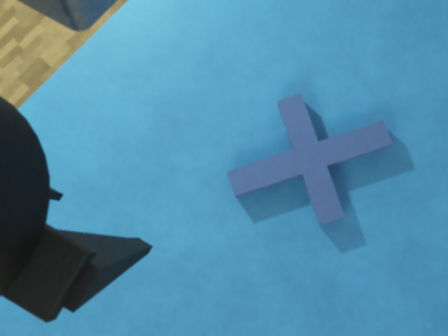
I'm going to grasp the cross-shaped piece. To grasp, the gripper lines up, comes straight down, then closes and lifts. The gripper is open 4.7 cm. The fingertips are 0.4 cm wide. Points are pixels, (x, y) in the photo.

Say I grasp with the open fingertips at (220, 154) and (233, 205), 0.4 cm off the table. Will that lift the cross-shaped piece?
No.
